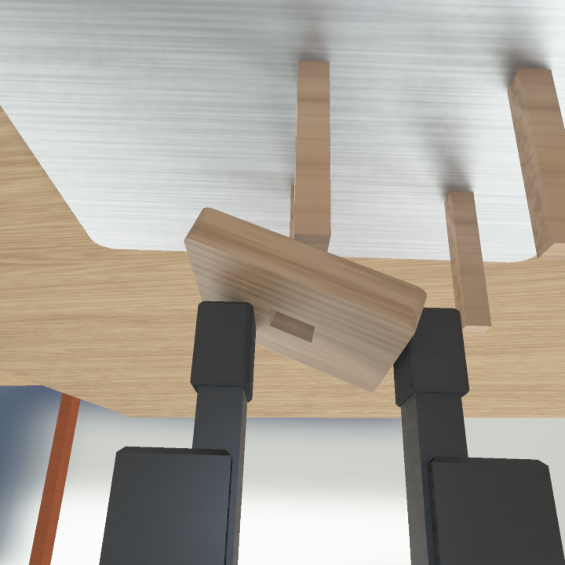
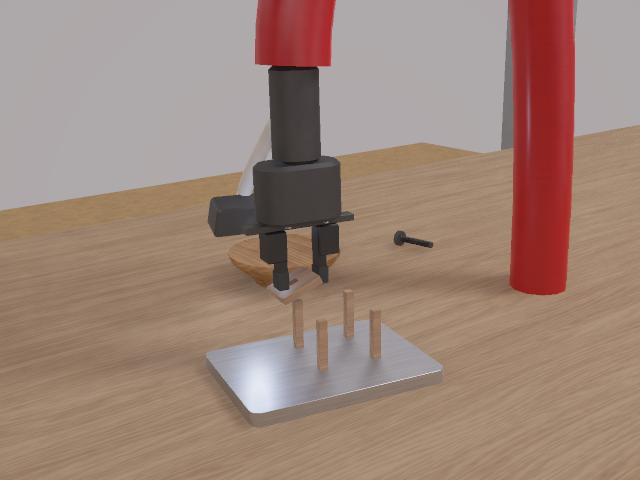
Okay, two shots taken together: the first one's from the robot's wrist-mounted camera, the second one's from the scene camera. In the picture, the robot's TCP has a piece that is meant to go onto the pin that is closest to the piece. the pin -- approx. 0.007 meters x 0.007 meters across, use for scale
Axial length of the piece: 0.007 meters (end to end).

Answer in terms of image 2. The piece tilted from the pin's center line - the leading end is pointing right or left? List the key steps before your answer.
Leading end at (295, 288)
10 mm back along its center line: (291, 278)
If it were straight, that would be at (295, 277)
The difference has a component of 4.2 px left
At about 1.17 px/mm, that's 4.2 / 1.17 = 3.6 mm
Its back end leans asin(3.6 / 10) = 21° that way, so its leading end points right
=> right

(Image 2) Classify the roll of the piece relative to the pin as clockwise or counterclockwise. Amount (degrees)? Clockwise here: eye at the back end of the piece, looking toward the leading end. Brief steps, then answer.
Across its leading end, its midline runs from (277, 299) to (314, 277)
Matched to the pin, that would run from (276, 299) to (314, 277)
So it's rolled about 1° counterclockwise
=> 1° counterclockwise

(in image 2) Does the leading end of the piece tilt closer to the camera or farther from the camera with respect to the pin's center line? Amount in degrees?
6° farther

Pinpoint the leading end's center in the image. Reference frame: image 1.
(305, 295)

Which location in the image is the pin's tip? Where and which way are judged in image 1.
(311, 243)

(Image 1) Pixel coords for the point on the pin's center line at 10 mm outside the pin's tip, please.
(310, 290)

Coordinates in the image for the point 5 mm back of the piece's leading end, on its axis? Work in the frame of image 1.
(294, 318)

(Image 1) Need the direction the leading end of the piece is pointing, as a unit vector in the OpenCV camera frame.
[0.40, -0.82, 0.41]

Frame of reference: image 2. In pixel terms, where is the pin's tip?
(297, 300)

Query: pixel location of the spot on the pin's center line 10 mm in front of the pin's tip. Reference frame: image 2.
(297, 289)

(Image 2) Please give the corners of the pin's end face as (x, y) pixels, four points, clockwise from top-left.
(292, 299), (299, 298), (302, 301), (295, 302)

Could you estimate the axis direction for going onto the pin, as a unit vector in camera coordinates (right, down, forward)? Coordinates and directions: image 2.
[0.02, 0.96, 0.29]

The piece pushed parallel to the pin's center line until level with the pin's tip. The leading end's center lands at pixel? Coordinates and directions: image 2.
(296, 300)

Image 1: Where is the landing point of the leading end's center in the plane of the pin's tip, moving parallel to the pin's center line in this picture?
(305, 241)

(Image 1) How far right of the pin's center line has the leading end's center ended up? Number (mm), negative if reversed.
-1.0

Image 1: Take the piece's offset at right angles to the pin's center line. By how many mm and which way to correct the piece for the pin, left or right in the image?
1.0 mm right

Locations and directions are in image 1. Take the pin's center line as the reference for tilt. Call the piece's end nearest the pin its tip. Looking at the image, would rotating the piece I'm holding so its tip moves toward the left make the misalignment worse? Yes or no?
No

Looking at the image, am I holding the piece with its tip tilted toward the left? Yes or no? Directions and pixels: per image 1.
No
